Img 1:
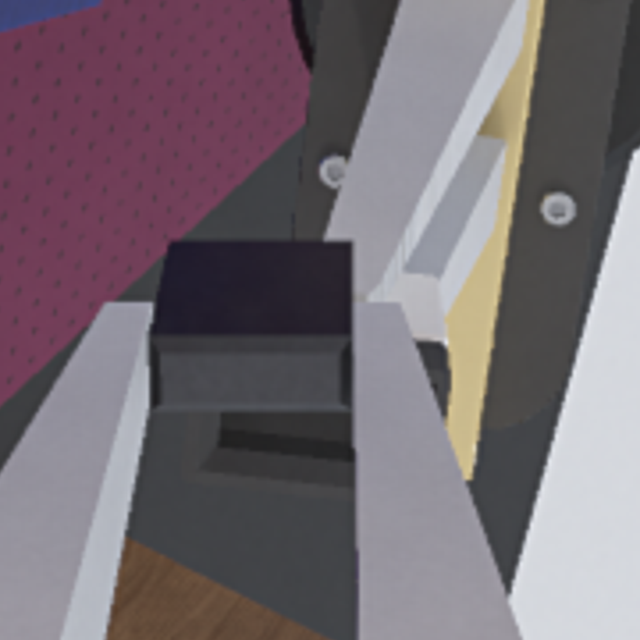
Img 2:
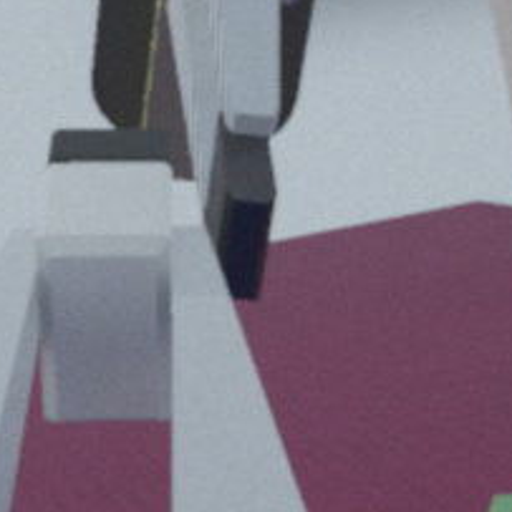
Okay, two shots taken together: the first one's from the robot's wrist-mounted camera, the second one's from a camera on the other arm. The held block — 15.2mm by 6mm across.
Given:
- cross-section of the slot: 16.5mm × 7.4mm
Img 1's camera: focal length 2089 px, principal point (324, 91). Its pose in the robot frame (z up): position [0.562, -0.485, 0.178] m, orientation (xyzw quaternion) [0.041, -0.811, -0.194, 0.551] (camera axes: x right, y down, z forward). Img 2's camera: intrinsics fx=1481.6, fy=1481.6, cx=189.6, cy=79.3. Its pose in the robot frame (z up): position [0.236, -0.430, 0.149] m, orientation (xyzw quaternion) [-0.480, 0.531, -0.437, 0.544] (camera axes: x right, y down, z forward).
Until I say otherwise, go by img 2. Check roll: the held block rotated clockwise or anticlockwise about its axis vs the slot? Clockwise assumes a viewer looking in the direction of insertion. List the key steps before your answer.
Across its leading end, its midline runs from (226, 248) to (260, 251)
Matched to the slot, that would run from (226, 250) to (260, 249)
So it's rolled about 7° anticlockwise
Final answer: Anticlockwise
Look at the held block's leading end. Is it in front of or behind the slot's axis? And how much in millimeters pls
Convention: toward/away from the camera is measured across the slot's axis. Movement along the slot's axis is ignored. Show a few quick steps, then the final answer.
Img 2: leading end at (243, 249), slot at (113, 216)
Img 1: leading end at (261, 269), slot at (315, 427)
Let g be the gap along the axis, d the offset away from img 2's camera, and s the offset to the right in img 2
s ≈ 14.9 mm
In img 2 it looks -3.0 mm out along the axis: 0.51 g - 0.86 d + 0.08 s = -3.0
In img 1 it looks -4.8 mm across the axis (right is positive): -0.99 d + 0.1 s = -4.8
Solving: g = 2.5 mm, d = 6.4 mm
Final answer: 6.4 mm behind
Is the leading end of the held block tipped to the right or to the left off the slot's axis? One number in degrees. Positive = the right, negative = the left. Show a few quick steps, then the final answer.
Leading end at (243, 249)
20 mm back along its center line: (234, 168)
If it were straight, that would be at (236, 168)
The difference has a component of 1.6 px to the left
At about 7.74 px/mm, that's 1.6 / 7.74 = 0.2 mm
Its tail end leans asin(0.2 / 20) = 1° that way, so its leading end points to the right
Final answer: 1
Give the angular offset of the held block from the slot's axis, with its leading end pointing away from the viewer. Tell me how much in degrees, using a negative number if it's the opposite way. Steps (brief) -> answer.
Leading end at (243, 249)
20 mm back along its center line: (234, 168)
If it were straight, that would be at (236, 168)
The difference has a component of 0.0 px toward the viewer
At about 6.82 px/mm, that's 0.0 / 6.82 = 0.0 mm
Its tail end leans asin(0.0 / 20) = 0° that way
Final answer: 0
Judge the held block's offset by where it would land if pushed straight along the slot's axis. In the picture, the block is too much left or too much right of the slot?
Too much right
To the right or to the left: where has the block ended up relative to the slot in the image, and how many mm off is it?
To the right, 14.9 mm
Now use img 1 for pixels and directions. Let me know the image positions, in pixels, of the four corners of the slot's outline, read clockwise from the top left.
(225, 377), (415, 399), (404, 476), (216, 455)
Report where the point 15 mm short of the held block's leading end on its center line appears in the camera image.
(254, 342)
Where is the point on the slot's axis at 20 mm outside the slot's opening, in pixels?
(312, 539)
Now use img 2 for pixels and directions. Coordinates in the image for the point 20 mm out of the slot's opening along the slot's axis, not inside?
(118, 135)
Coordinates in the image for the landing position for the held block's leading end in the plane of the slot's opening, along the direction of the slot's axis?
(244, 262)
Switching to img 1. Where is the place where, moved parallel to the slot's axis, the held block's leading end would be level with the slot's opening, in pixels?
(263, 258)
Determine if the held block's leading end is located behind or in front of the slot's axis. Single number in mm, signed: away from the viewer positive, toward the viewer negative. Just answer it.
-15.3
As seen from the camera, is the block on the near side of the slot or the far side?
near
